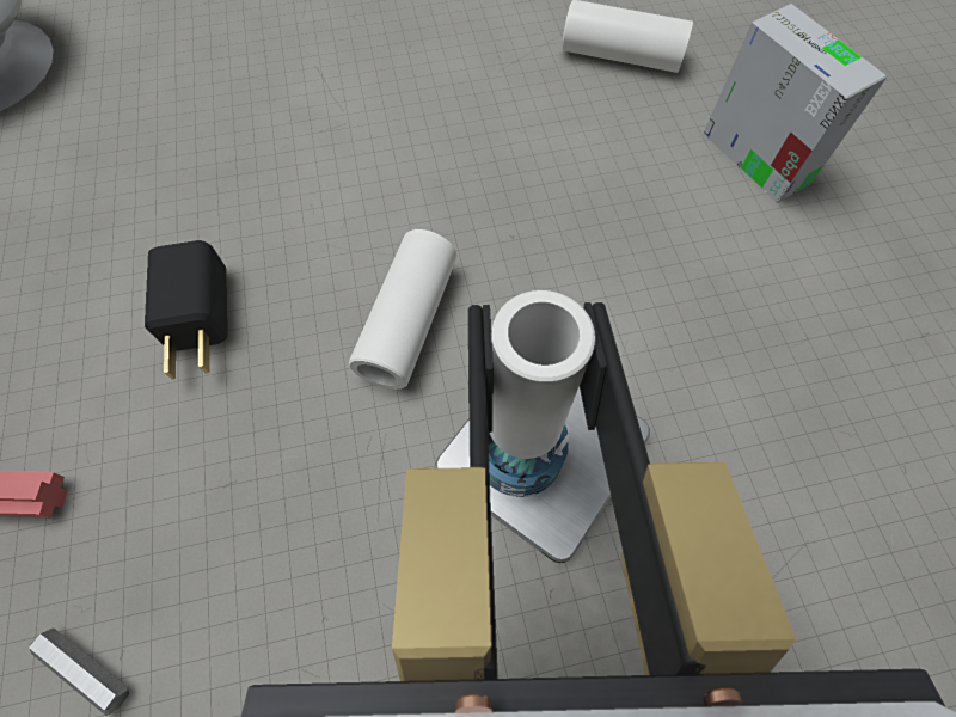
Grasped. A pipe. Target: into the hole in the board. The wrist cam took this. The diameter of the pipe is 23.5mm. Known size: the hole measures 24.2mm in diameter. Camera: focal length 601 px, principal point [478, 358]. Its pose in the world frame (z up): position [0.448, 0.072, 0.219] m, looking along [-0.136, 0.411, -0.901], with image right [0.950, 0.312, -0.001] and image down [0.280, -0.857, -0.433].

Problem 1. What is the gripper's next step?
It's lined up and straight, so slide it straight in.
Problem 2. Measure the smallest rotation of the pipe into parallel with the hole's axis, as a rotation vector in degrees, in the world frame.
[0, 0, 0]
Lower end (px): [525, 422]
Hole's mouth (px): [521, 439]
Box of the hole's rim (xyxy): [486, 406, 557, 473]
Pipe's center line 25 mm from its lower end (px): [531, 392]
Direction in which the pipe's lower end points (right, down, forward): [0.00, 0.43, 0.90]
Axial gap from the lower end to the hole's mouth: 16.0 mm
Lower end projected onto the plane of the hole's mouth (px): [521, 438]
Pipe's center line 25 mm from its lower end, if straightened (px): [531, 392]
